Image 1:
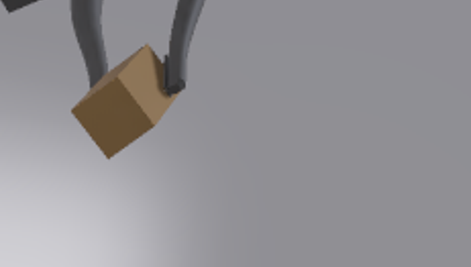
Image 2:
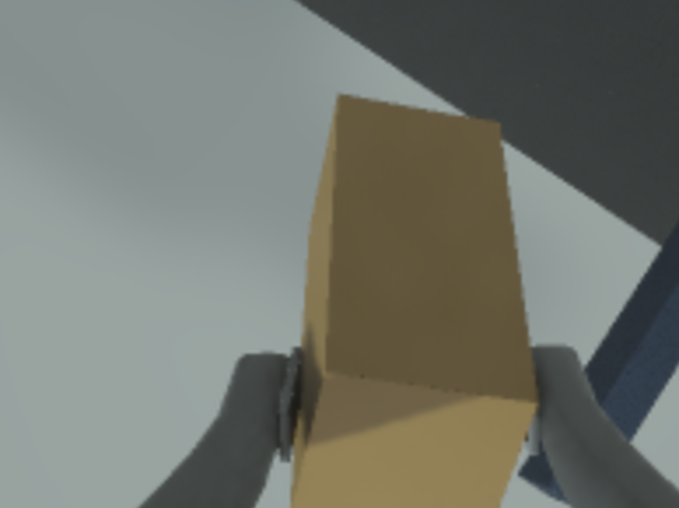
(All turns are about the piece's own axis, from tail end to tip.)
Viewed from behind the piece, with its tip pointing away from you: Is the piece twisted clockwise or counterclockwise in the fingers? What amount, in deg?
13° clockwise
